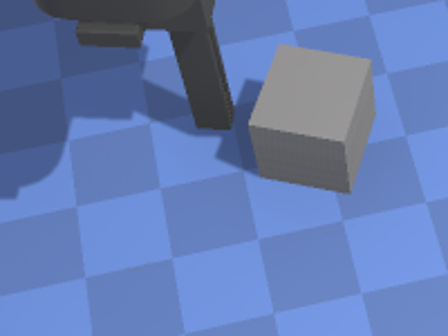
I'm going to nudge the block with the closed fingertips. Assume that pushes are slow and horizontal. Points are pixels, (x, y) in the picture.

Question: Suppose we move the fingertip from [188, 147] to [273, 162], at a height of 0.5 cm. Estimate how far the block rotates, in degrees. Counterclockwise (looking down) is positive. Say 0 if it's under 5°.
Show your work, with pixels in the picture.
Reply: In the picture, it goes mostly right.
The center of mass is at [314, 119]. Projected to the push's height, it's at [317, 136].
The push's line passes below the center of mass.
Pushing right, below the center of mass, turns it counterclockwise.
Answer: 18
